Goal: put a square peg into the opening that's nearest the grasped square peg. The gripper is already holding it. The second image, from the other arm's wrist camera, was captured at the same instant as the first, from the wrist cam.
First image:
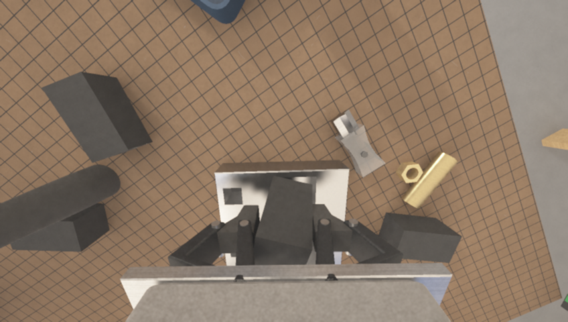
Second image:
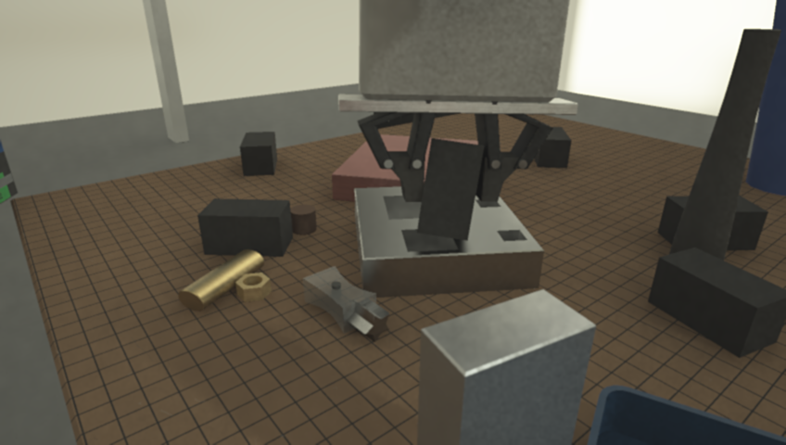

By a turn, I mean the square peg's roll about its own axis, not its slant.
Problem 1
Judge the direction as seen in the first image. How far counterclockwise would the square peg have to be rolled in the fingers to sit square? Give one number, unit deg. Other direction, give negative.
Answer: +11
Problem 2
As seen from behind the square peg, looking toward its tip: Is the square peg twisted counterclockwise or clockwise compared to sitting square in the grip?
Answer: clockwise
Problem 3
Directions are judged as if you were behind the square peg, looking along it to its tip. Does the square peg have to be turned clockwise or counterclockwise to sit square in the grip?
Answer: counterclockwise
